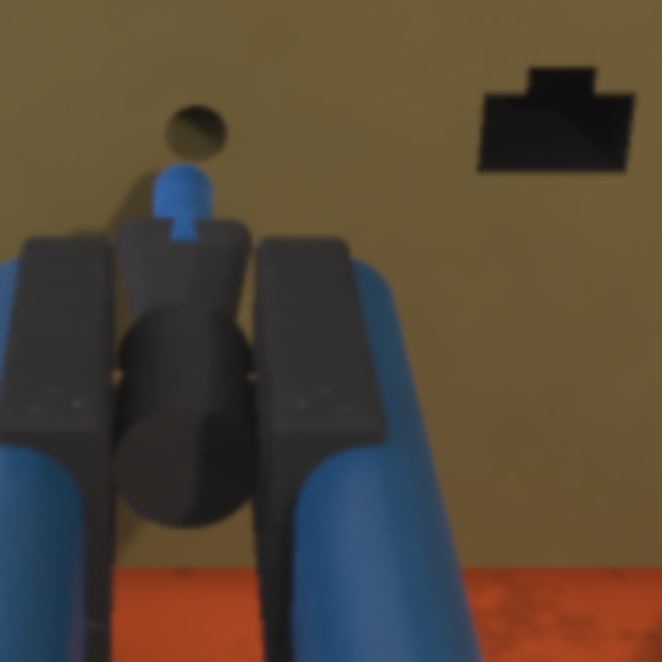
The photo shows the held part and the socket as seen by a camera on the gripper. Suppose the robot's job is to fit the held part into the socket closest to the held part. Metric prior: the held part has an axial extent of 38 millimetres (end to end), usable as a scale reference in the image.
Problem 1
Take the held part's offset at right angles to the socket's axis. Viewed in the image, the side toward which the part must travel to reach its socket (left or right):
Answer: Right
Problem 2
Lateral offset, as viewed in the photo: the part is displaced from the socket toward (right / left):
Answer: Left
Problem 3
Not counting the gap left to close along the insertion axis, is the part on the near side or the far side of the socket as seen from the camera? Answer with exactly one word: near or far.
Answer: far
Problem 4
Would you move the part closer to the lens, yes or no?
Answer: Yes
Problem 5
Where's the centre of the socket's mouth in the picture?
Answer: (196, 133)
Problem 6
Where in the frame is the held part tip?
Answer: (183, 188)
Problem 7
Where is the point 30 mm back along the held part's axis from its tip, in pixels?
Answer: (185, 397)
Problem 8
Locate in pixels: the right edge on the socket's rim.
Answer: (227, 132)
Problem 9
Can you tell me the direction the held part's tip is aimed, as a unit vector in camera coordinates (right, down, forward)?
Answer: [0.01, -0.50, 0.86]
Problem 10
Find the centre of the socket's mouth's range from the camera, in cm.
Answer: 16.0 cm
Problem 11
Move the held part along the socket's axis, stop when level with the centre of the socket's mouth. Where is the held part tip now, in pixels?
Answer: (182, 158)
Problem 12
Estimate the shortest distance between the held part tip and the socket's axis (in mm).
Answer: 2.4 mm
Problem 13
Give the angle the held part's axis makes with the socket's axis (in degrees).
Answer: 0°
